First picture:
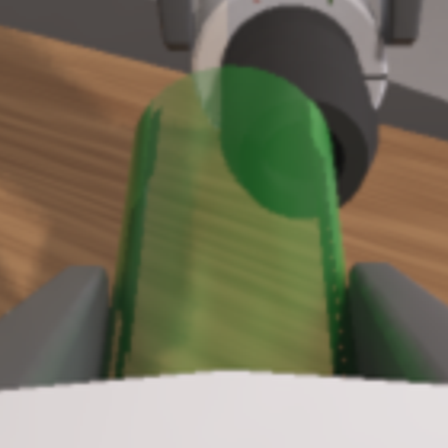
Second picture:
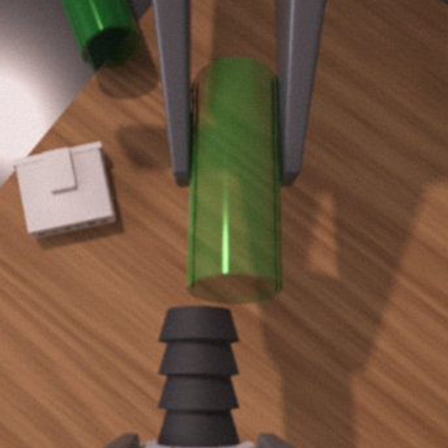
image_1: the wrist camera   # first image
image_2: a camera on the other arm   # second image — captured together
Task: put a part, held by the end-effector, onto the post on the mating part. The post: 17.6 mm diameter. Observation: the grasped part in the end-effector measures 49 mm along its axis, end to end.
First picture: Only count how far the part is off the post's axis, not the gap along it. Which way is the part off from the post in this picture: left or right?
left
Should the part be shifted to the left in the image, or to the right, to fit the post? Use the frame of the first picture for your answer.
It should be shifted to the right.
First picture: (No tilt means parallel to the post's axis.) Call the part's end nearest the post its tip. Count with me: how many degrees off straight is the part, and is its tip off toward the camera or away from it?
9 degrees, toward the camera.
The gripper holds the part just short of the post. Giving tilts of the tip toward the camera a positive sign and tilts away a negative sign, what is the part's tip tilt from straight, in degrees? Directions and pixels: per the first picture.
+9°
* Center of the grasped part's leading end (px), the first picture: [231, 152]
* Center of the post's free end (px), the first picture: [303, 160]
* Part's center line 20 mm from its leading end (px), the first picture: [230, 271]
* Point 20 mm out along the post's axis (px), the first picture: [316, 247]
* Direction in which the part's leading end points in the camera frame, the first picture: [0.01, -0.46, 0.89]
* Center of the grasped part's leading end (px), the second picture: [234, 290]
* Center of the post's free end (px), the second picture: [198, 310]
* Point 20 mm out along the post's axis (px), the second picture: [199, 219]
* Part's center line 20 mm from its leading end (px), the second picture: [234, 204]
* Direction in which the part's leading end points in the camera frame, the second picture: [-0.02, 0.97, -0.22]
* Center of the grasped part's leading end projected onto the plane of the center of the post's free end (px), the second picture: [234, 308]
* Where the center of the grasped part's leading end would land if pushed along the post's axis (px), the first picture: [231, 138]
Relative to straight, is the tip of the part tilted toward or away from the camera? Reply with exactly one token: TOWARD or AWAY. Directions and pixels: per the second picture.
TOWARD
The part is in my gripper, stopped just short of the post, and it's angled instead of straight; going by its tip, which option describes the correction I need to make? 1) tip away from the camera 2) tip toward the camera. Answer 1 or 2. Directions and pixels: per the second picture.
1
